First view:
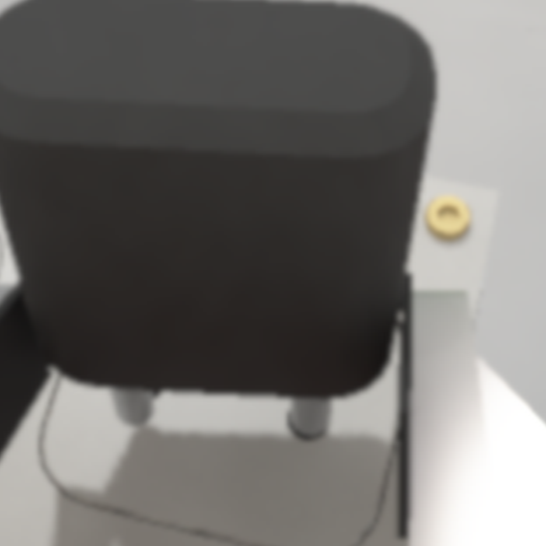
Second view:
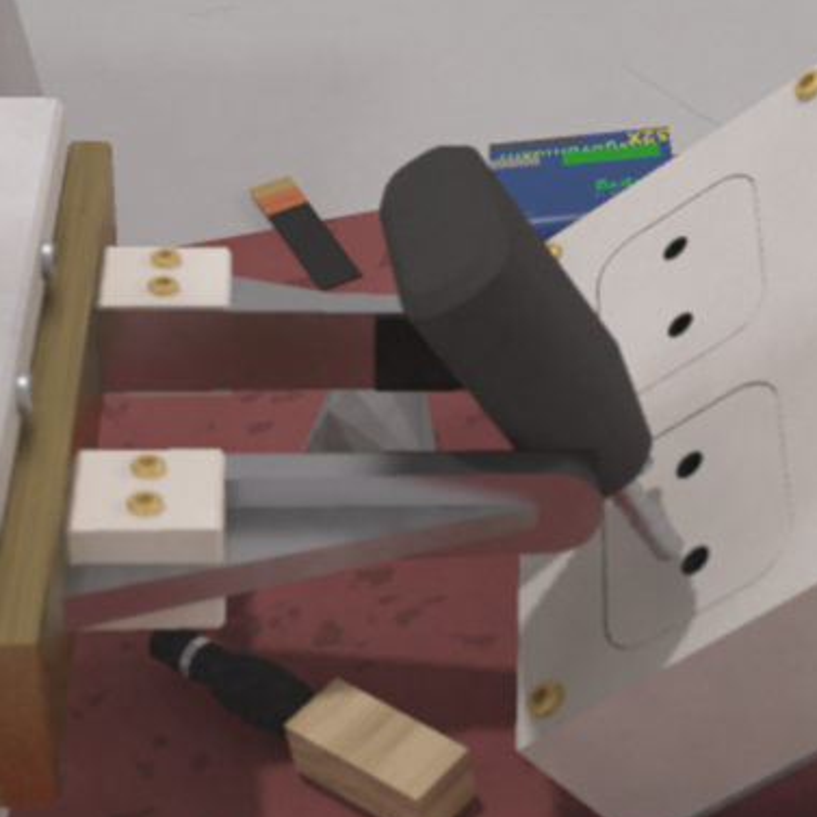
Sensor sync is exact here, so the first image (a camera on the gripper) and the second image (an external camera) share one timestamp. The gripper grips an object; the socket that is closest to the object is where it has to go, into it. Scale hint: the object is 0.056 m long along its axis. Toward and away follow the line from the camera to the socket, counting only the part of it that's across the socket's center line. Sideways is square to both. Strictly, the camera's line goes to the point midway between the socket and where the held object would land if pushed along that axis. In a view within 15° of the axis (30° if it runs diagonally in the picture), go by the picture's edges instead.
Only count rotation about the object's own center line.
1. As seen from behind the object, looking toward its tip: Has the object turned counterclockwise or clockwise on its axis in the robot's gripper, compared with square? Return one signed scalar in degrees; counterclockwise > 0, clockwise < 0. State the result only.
1.6

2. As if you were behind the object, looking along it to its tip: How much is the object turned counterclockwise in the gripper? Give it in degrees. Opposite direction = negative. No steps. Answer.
1.6

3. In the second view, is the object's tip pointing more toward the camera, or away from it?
Away
